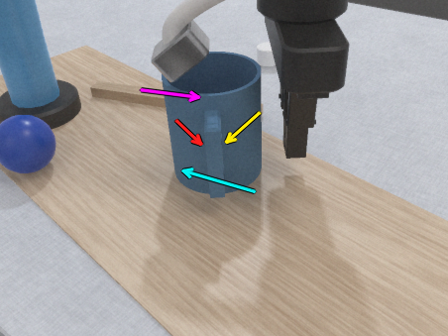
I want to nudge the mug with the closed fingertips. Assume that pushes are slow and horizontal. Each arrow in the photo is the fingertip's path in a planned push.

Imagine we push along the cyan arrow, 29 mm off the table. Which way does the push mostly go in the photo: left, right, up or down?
left

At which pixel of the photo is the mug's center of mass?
(215, 132)

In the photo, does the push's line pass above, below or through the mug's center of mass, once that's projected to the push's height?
Below it

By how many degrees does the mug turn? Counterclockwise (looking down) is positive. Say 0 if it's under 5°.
-48
